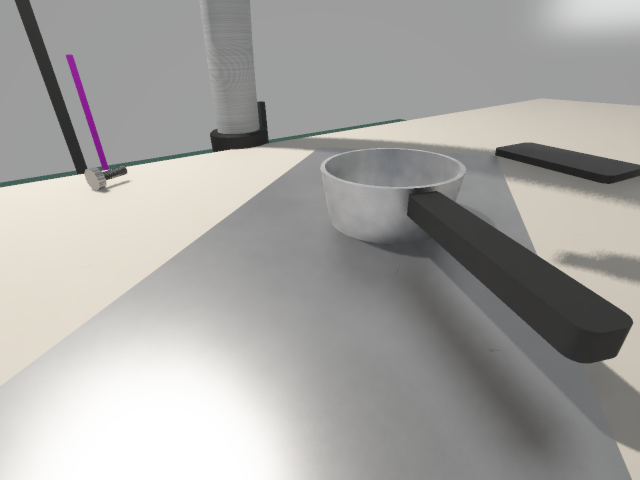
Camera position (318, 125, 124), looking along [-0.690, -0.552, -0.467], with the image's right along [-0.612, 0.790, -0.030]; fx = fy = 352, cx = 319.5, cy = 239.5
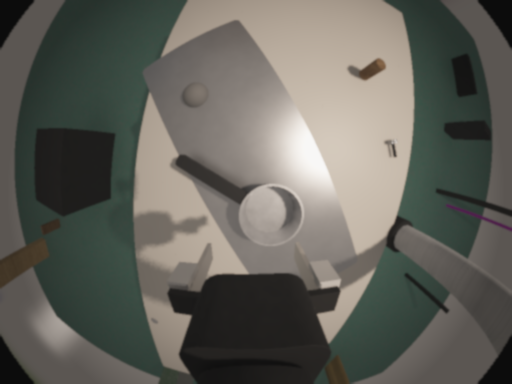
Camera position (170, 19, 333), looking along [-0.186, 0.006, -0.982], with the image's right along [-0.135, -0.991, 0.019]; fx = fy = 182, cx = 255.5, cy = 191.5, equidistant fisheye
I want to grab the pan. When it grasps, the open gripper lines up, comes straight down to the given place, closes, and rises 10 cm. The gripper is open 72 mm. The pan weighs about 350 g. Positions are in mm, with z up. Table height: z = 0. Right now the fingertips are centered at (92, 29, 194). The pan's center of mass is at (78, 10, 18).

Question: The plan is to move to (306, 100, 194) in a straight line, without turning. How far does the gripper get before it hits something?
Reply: All the way
